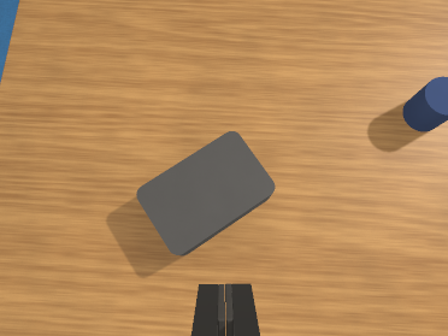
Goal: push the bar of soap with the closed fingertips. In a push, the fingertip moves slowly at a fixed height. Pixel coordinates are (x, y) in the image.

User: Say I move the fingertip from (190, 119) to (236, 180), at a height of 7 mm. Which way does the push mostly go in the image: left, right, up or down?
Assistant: down

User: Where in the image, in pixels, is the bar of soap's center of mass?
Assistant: (207, 193)

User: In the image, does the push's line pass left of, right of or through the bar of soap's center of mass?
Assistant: Right of it

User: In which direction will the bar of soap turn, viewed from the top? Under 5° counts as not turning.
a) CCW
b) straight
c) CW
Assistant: c
